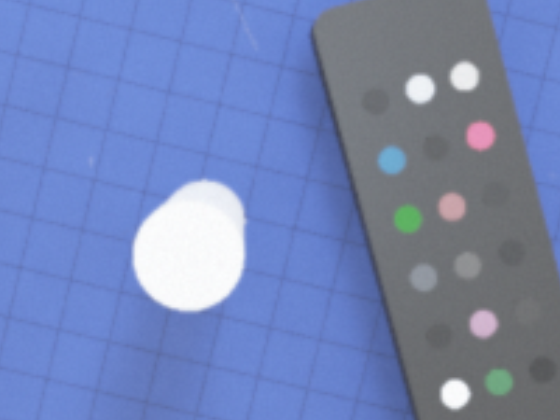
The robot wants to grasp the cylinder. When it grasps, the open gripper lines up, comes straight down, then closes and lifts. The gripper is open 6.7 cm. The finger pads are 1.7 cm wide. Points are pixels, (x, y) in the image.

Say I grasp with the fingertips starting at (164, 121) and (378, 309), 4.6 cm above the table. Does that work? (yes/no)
no
